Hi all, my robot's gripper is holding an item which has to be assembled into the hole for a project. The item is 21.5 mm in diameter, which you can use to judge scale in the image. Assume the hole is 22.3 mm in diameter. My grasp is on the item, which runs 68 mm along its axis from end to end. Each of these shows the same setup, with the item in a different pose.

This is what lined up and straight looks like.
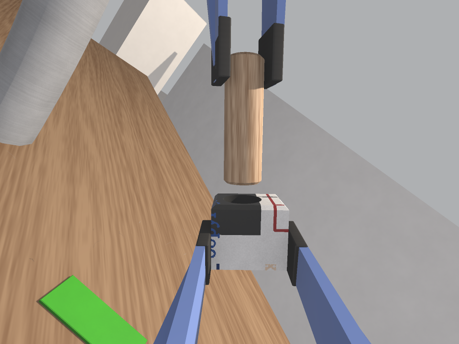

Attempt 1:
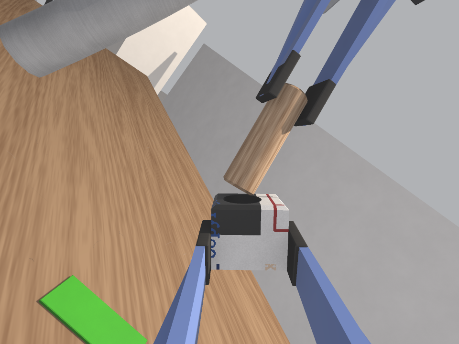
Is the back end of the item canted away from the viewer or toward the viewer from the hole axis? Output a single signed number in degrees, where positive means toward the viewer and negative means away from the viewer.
-10
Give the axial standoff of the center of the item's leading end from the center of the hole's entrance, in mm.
5 mm

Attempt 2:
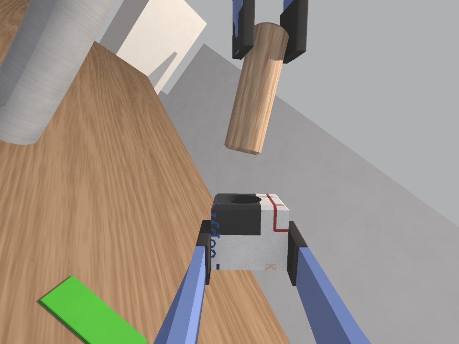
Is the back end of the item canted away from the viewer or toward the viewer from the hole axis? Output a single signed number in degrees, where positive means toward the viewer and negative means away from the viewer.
-4
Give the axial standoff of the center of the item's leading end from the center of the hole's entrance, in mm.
27 mm

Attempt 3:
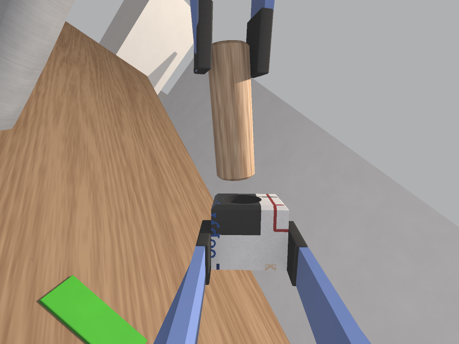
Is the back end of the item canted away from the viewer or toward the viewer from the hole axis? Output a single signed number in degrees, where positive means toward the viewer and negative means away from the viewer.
8
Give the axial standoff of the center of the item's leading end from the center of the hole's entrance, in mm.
13 mm

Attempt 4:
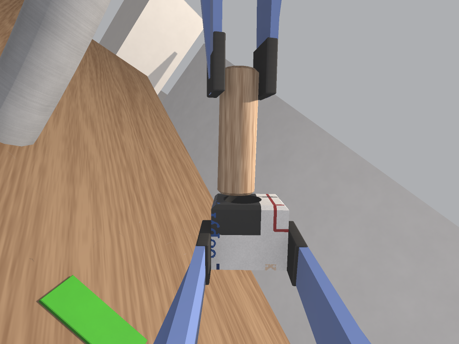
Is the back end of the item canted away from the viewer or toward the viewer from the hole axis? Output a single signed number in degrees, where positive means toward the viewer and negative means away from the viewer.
0
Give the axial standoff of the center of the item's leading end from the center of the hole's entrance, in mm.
3 mm

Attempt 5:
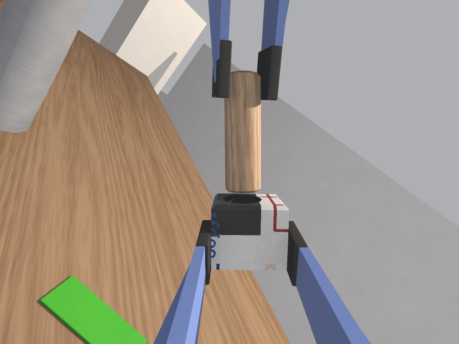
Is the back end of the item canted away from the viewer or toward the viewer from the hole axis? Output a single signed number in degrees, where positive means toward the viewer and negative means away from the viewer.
-1
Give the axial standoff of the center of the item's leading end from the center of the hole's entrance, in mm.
3 mm

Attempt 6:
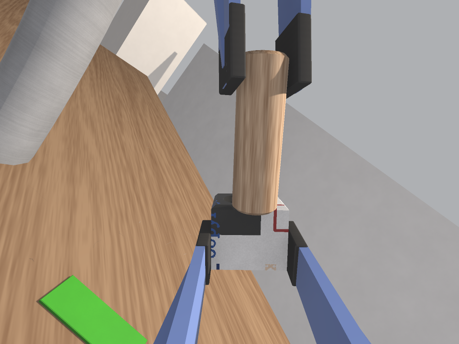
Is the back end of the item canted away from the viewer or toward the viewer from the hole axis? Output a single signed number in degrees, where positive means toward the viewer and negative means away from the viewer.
7
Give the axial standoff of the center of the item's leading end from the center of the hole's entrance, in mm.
1 mm

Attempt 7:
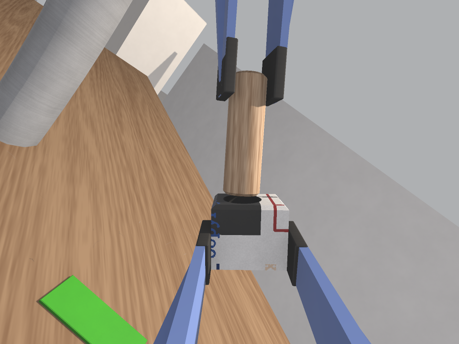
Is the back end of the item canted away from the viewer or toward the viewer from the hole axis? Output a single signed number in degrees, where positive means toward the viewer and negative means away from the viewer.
-4
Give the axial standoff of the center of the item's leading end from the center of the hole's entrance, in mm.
2 mm
